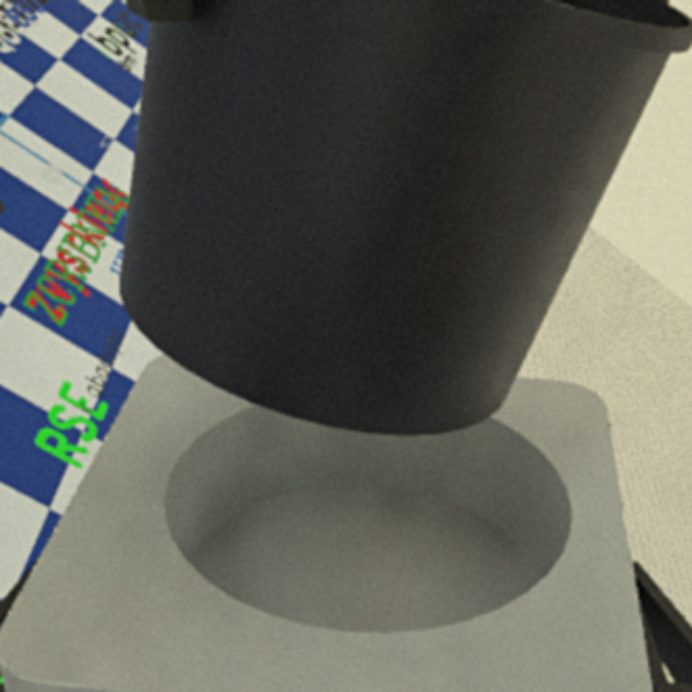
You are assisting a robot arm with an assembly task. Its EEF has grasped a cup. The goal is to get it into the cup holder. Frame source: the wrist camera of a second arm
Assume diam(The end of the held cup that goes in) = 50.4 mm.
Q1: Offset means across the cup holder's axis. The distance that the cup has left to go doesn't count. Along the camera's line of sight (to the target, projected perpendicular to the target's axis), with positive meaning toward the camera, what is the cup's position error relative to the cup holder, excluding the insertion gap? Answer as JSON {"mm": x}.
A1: {"mm": -7.3}
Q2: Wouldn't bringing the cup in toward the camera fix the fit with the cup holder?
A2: Yes
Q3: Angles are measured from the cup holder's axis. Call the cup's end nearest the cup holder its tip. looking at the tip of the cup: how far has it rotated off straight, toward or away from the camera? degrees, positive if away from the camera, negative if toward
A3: -2°
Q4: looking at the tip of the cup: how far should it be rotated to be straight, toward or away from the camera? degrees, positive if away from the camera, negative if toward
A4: +2°
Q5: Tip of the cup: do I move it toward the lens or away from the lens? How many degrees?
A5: Away from the lens, 2°
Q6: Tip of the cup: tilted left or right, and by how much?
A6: Left by 14°
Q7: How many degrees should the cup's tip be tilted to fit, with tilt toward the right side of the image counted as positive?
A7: 14°
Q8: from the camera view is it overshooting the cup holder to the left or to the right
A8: to the left
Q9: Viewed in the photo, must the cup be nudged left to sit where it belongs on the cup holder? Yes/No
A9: No
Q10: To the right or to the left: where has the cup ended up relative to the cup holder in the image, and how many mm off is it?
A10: To the left, 6.9 mm
